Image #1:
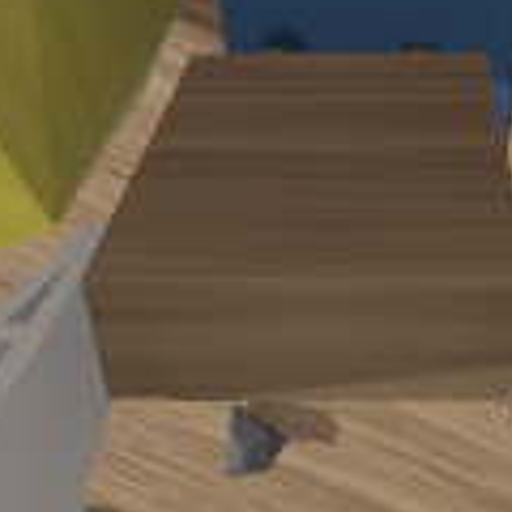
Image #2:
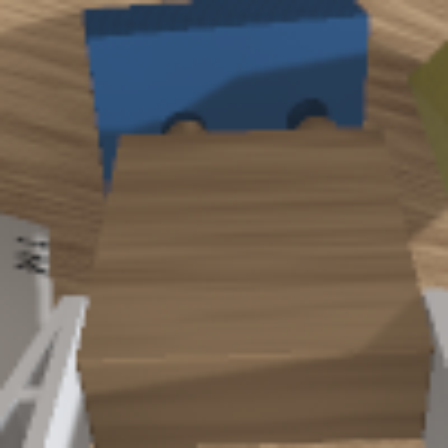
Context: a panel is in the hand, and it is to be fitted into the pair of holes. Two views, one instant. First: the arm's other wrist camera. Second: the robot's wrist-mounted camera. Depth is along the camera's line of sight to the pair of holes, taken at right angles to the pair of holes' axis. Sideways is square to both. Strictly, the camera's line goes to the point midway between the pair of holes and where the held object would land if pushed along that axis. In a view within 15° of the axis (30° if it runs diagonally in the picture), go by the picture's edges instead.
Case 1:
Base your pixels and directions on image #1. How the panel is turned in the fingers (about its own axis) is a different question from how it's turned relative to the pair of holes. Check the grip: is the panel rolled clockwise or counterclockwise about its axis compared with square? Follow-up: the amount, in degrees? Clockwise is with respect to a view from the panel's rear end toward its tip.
1° counterclockwise

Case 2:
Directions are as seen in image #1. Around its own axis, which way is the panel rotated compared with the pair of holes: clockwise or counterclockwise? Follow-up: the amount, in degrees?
1° counterclockwise

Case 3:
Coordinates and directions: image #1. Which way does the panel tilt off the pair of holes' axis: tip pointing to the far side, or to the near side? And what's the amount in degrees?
8° to the far side

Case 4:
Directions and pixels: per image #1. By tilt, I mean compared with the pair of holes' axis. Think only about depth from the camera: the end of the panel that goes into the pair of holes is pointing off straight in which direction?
Away from the camera

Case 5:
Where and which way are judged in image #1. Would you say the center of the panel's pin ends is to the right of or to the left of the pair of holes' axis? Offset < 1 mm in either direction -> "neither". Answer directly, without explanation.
neither

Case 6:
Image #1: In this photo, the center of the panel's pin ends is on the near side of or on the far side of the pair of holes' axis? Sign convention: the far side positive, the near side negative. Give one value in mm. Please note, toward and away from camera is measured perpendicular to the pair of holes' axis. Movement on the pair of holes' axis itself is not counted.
0
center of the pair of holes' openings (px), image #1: (352, 56)
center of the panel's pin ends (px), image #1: (345, 70)
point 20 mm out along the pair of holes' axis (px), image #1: (323, 111)
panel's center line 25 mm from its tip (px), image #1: (336, 137)
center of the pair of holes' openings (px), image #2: (247, 126)
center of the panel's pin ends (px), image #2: (252, 137)
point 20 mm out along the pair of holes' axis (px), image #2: (268, 172)
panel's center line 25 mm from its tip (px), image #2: (253, 209)
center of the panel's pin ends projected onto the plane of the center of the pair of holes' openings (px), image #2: (247, 125)
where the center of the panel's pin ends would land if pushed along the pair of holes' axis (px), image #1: (351, 57)

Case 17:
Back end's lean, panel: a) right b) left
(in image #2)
b

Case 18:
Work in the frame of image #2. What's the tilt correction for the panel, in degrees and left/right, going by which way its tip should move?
11° left
